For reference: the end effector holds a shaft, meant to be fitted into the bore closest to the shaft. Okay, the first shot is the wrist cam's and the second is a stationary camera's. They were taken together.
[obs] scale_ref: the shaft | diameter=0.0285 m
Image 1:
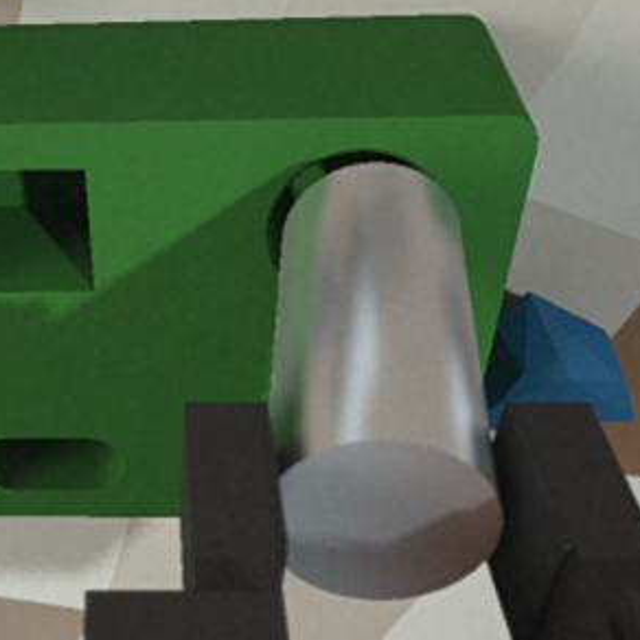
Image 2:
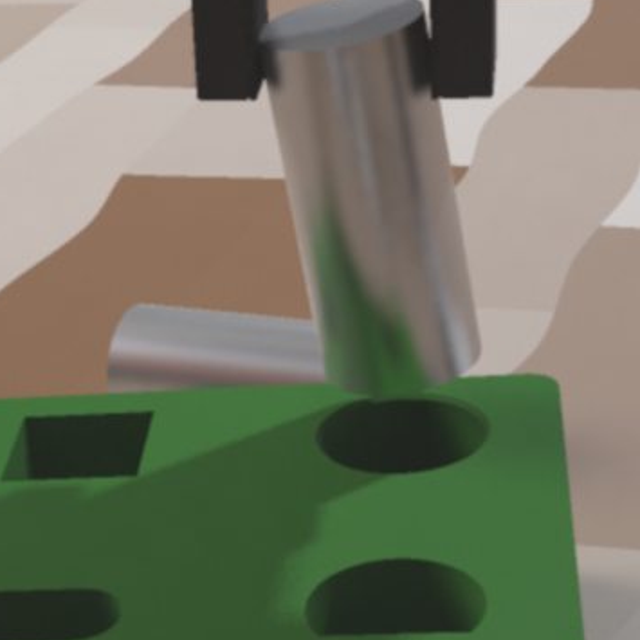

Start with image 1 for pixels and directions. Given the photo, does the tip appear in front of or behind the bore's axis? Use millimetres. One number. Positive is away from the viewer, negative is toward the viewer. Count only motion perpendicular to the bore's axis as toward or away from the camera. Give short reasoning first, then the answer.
Image 1: tip at [369, 241], bore at [354, 230]
Image 2: tip at [402, 358], bore at [402, 431]
Let g be the gap along the axis, d the offset away from image 1's camera, and s the offset to the right in image 1
s ≈ 2.1 mm
In image 1 it looks 2.4 mm out along the axis: 0.53 g + 0.85 d - 0.01 s = 2.4
In image 2 it looks 13.1 mm out along the axis: 0.88 g - 0.46 d + 0.1 s = 13.1
Solving: g = 12.2 mm, d = -4.7 mm
Answer: -4.7

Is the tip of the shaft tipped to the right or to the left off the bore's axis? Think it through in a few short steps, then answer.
Tip at [369, 241]
50 mm back along its center line: [376, 447]
If it were straight, that would be at [412, 447]
The difference has a component of 35.0 px to the left
At about 7.87 px/mm, that's 35.0 / 7.87 = 4.4 mm
Its rear end leans asin(4.4 / 50) = 5° that way, so its tip points to the right
Answer: Right

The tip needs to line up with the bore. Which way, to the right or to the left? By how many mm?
2.1 mm left
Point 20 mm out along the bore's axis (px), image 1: [367, 295]
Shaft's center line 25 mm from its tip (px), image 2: [378, 232]
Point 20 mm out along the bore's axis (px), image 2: [394, 331]
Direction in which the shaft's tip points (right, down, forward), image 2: [0.22, 0.90, 0.37]
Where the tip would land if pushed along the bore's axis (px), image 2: [407, 418]
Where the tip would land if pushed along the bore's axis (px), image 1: [361, 204]
